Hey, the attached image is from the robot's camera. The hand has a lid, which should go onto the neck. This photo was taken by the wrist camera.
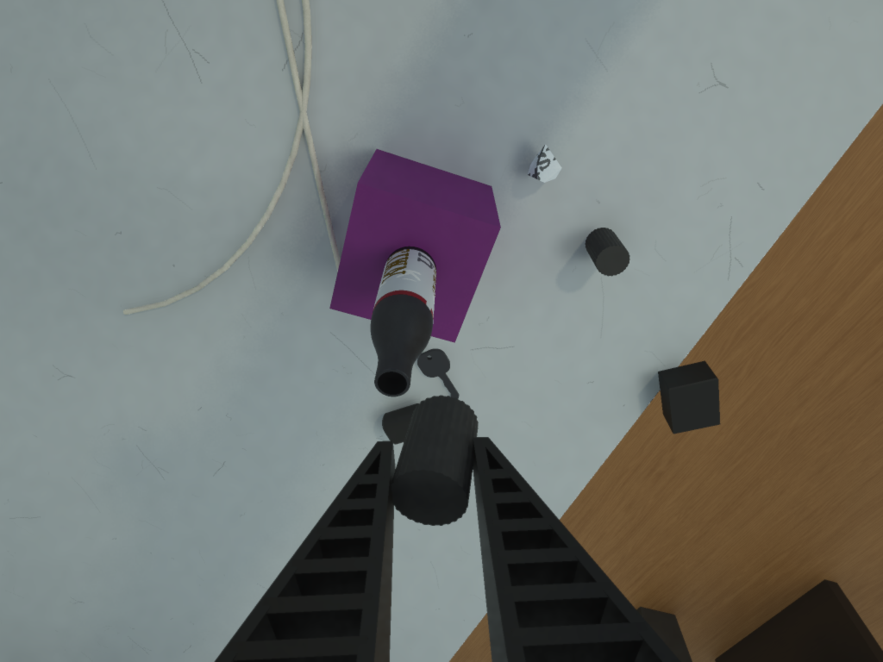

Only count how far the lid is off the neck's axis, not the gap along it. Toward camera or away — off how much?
11.7 mm toward the camera.

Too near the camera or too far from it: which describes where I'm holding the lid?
Too near the camera.

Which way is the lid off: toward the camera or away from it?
Toward the camera, 11.7 mm.

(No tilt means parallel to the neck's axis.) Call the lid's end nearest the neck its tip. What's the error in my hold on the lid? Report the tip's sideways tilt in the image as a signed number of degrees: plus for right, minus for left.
8°

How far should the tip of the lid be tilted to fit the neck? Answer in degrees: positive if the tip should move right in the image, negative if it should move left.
-8°

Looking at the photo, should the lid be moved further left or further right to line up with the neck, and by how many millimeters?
Further left, 18.6 mm
